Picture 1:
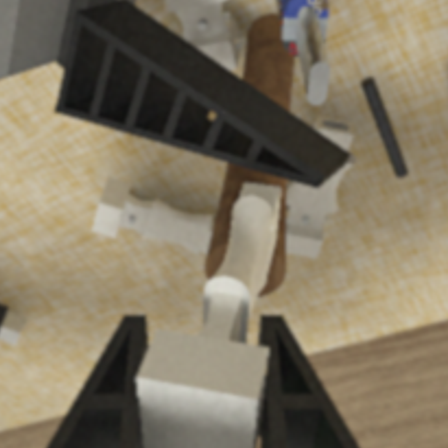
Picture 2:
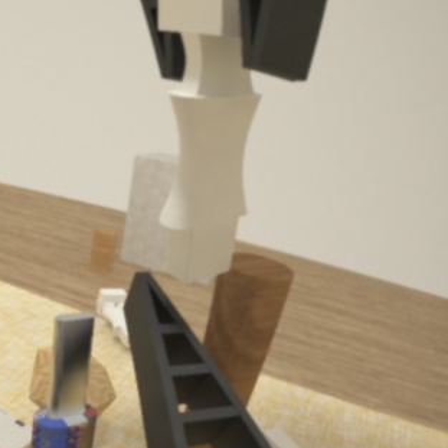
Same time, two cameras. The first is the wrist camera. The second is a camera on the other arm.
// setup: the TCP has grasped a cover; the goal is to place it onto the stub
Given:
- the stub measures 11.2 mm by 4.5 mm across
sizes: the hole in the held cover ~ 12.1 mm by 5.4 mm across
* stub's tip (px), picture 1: x=318, y=84
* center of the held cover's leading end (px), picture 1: x=260, y=211
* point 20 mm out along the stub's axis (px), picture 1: x=329, y=135
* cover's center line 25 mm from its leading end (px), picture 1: x=242, y=272
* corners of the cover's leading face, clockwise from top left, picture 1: x=244, y=181, x=281, y=186, x=276, y=240, x=240, y=235
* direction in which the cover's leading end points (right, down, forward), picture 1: [0.22, -0.58, 0.79]
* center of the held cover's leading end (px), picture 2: x=197, y=270
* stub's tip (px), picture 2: x=75, y=316
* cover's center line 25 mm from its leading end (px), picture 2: x=210, y=175
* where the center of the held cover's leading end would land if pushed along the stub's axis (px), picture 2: x=190, y=319
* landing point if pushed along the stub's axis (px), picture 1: x=257, y=178

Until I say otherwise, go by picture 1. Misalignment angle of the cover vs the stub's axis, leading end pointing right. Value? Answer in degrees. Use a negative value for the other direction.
11

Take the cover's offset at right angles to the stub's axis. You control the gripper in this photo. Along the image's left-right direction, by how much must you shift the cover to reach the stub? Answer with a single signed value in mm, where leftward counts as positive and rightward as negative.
-17.9 mm

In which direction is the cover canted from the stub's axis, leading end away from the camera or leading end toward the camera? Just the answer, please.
away

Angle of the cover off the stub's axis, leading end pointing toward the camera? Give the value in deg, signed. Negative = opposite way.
-11

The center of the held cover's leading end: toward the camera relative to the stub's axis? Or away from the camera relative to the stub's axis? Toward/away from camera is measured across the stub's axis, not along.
away

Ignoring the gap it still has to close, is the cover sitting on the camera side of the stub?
No

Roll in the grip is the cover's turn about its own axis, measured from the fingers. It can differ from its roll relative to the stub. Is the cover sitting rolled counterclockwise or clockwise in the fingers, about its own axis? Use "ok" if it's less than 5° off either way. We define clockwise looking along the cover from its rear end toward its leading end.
ok

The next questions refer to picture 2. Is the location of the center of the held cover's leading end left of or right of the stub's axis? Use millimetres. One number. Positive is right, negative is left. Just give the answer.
29.7
